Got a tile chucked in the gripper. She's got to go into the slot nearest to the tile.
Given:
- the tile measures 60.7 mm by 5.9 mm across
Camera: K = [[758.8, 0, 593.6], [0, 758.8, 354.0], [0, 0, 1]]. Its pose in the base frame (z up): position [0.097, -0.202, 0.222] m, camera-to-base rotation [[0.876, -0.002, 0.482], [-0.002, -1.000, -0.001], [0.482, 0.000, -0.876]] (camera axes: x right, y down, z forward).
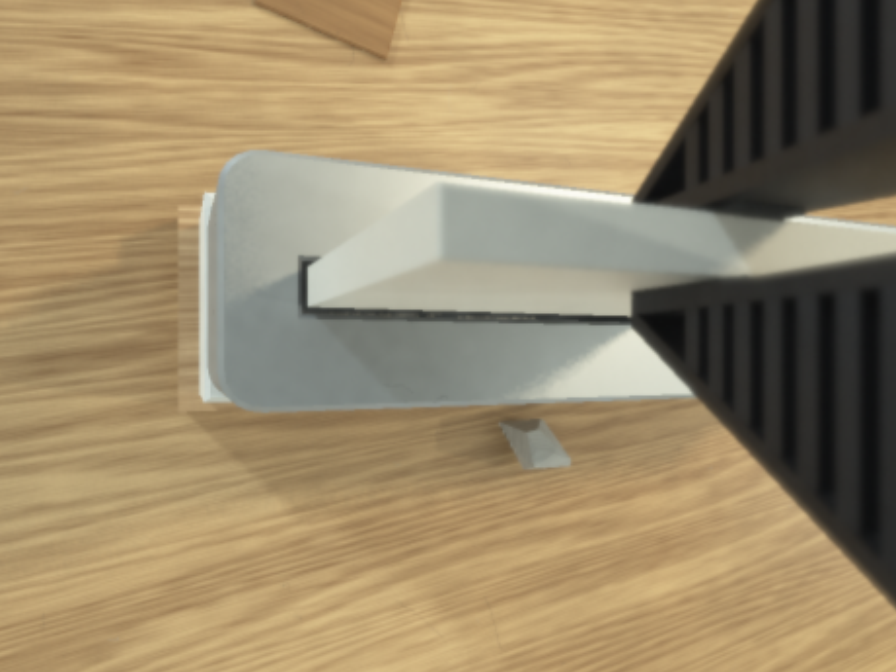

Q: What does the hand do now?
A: It's lined up and straight, so guide it straight in.
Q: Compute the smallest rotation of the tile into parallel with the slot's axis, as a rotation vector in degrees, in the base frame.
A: [0, 0, 0]
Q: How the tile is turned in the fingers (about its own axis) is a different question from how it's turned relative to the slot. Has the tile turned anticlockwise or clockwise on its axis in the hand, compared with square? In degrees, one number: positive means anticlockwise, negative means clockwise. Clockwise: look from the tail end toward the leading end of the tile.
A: 0
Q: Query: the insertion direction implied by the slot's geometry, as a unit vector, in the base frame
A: [0.00, 0.00, -1.00]
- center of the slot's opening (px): (500, 295)
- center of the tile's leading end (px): (498, 294)
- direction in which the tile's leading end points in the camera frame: [-0.48, 0.00, 0.88]
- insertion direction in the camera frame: [-0.48, 0.00, 0.88]
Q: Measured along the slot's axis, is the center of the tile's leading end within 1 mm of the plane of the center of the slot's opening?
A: yes
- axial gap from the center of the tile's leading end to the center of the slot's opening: 0.2 mm
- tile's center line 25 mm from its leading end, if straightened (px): (564, 282)
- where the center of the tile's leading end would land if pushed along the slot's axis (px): (497, 295)
